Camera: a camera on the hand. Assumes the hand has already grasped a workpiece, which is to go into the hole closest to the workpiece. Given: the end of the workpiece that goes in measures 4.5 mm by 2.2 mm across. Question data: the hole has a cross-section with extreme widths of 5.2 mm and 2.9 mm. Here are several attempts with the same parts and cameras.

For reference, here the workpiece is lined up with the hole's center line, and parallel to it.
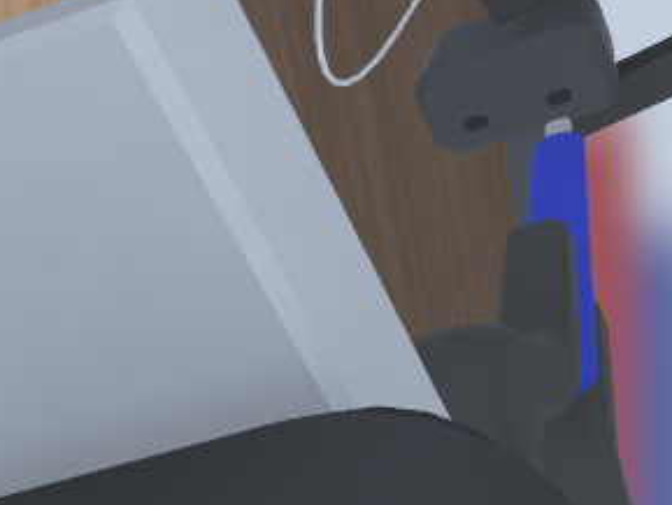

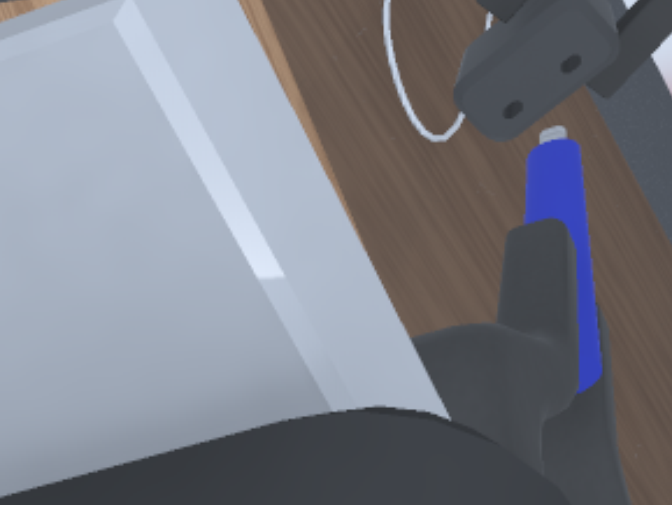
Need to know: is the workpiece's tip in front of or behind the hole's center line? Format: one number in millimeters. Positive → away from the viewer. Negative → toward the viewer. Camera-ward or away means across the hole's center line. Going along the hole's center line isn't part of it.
-1

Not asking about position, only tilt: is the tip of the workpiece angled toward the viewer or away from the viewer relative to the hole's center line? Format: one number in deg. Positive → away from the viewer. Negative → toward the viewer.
+1

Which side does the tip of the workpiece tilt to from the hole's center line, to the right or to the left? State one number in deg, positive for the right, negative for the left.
-1

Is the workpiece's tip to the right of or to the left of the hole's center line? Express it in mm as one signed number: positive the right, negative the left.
-4

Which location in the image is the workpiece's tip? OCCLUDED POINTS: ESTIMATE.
(552, 133)

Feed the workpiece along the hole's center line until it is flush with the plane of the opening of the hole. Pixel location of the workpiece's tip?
(552, 62)

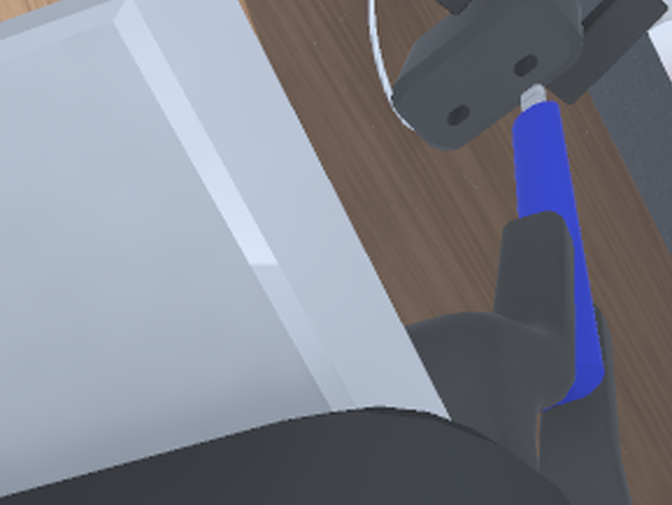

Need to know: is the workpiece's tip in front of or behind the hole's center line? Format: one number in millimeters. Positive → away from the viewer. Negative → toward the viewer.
0

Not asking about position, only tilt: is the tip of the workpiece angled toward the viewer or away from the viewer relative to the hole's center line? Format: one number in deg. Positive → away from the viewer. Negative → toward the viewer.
-7

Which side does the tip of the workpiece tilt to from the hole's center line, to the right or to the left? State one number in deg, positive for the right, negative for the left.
-7

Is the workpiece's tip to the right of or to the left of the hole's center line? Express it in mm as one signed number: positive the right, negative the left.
+2

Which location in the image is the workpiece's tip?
(532, 93)

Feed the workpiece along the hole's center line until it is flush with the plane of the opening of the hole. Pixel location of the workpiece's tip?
(535, 64)
